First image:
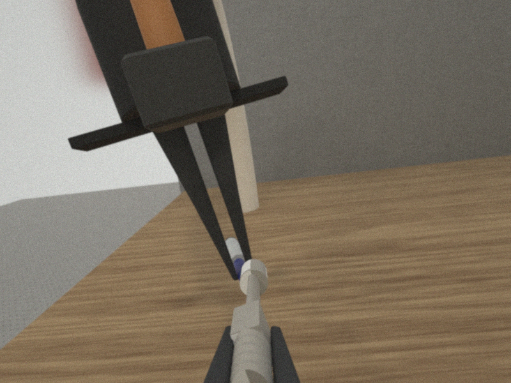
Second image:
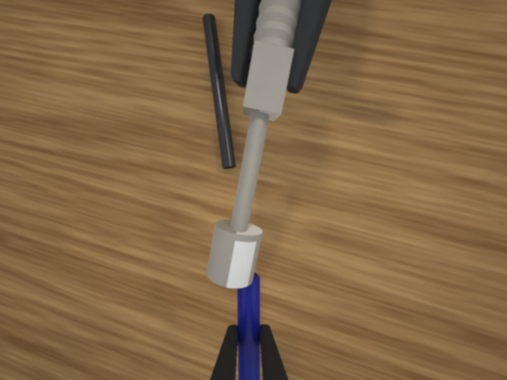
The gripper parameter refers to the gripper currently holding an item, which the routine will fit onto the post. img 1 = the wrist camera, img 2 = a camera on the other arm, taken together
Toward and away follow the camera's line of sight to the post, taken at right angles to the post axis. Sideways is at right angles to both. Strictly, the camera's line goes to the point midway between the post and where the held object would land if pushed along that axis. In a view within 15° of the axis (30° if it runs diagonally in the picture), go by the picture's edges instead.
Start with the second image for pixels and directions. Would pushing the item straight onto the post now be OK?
No. Swing the item's back end 11 deg left, pivoting on its leading end. Move the item 5.8 mm right and 7.8 mm away from the camera. Then guide it straight on.
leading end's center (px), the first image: (254, 271)
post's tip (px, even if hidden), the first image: (248, 286)
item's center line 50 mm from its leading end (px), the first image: (253, 327)
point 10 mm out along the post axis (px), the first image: (251, 293)
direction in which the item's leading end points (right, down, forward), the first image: [0.00, -0.10, 1.00]
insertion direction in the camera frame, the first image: [-0.17, -0.01, 0.99]
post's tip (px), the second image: (248, 275)
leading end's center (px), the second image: (229, 276)
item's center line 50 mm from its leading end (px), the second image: (262, 100)
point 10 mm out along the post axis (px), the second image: (248, 246)
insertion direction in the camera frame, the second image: [0.00, 0.99, 0.16]
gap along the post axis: 3.9 mm
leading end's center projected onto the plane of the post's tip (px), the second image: (229, 289)
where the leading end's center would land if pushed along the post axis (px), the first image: (252, 269)
